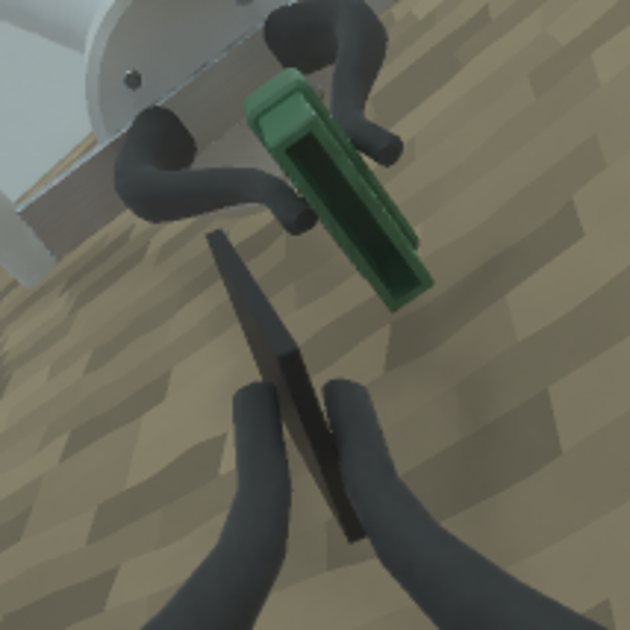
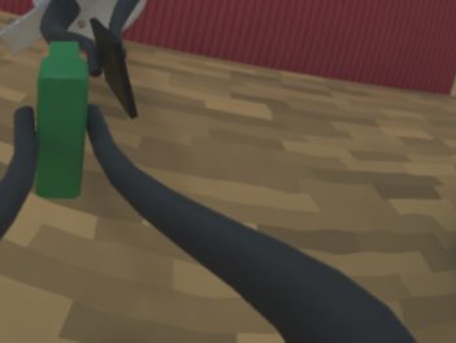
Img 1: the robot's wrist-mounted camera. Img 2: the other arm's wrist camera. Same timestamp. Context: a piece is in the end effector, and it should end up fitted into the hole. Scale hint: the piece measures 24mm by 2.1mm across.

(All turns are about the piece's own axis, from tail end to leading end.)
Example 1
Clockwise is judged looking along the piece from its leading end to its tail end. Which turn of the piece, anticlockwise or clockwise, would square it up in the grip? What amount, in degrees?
Anticlockwise, 20°
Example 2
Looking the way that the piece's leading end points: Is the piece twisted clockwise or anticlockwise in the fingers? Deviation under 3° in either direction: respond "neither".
Anticlockwise
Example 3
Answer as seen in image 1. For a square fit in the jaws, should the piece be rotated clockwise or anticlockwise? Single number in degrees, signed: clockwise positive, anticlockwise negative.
20
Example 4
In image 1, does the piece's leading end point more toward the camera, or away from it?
Away
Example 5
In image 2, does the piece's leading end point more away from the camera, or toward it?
Toward
